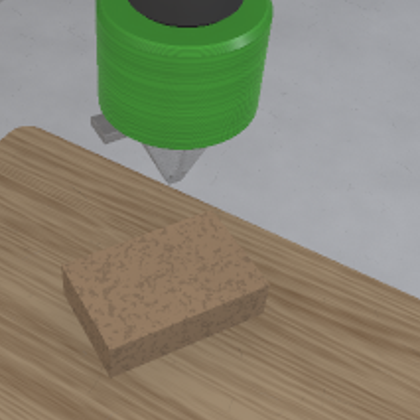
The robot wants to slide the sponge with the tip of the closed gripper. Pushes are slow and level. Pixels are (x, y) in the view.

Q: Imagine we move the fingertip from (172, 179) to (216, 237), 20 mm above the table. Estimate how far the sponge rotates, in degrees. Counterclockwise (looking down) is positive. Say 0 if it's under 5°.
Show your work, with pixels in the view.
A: In the view, it goes mostly down.
The center of mass is at (163, 289). Projected to the push's height, it's at (164, 281).
The push's line passes right of the center of mass.
Pushing down, right of the center of mass, turns it clockwise.
Answer: -15
